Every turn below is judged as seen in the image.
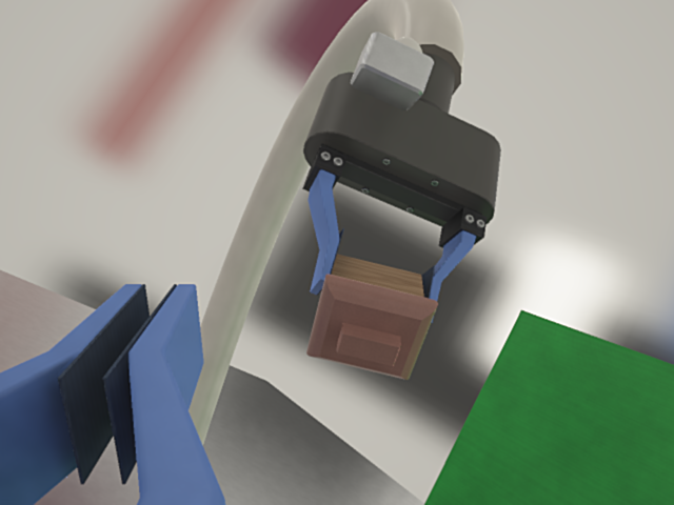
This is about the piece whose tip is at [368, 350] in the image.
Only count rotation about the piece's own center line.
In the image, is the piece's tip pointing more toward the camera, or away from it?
toward
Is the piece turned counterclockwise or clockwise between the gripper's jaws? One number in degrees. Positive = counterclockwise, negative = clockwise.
11
